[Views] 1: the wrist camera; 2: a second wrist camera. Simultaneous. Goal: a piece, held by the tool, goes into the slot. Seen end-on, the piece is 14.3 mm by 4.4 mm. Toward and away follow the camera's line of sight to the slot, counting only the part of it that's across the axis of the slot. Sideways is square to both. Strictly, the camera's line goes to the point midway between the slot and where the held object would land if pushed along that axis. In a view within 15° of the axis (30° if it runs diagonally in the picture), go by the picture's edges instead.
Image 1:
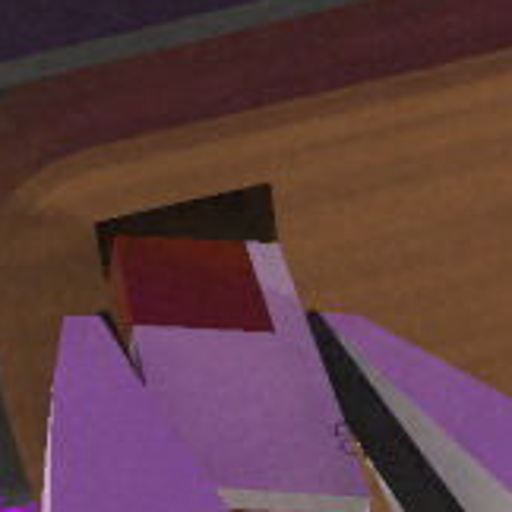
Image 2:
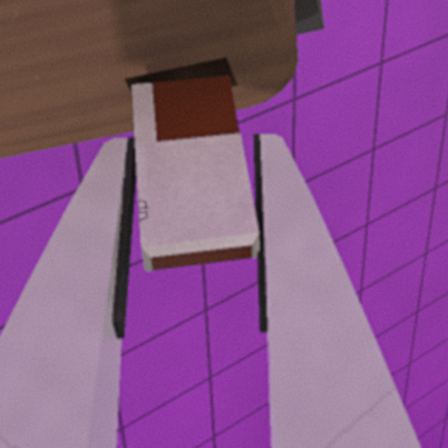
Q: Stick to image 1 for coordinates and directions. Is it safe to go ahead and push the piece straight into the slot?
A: No. Tilt the piece's back end 9° right, pivoting on its leading end. Roll it 14° counterclockwise, as seen from its back end. Move the piece 0.0007 m right and 0.0008 m closer to the camera. Then push it straight in.
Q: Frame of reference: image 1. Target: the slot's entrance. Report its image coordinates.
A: (186, 231)
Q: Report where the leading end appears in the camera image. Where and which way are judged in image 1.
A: (190, 254)
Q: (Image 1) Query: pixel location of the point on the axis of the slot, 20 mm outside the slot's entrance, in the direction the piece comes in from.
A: (258, 346)
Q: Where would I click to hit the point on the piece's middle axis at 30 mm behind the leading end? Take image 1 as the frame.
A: (255, 485)
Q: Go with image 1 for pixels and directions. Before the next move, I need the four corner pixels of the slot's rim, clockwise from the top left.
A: (94, 222), (270, 181), (277, 240), (104, 280)
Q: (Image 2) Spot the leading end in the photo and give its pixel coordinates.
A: (181, 88)
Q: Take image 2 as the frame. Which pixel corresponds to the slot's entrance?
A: (181, 82)
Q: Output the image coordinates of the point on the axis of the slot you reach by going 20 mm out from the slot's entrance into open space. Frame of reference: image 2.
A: (177, 183)
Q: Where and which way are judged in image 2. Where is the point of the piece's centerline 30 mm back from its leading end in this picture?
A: (199, 234)
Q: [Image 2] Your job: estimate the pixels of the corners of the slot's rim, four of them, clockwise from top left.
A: (123, 78), (226, 56), (238, 85), (138, 106)
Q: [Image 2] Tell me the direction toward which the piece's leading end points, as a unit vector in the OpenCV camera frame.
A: [-0.18, -0.66, 0.73]
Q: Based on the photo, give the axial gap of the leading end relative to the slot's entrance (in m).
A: 0.0024 m
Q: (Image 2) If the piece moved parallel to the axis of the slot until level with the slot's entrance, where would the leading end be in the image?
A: (182, 77)
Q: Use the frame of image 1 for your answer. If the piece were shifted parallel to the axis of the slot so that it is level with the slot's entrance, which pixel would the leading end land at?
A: (183, 241)
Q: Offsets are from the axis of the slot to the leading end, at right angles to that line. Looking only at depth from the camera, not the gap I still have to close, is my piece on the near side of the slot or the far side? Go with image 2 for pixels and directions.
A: It's on the near side.
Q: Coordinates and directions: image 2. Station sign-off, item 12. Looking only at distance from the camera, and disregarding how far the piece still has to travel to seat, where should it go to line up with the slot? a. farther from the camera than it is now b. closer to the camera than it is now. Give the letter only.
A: a
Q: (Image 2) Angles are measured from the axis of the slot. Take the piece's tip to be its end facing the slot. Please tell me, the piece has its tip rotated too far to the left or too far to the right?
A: Too far to the left.
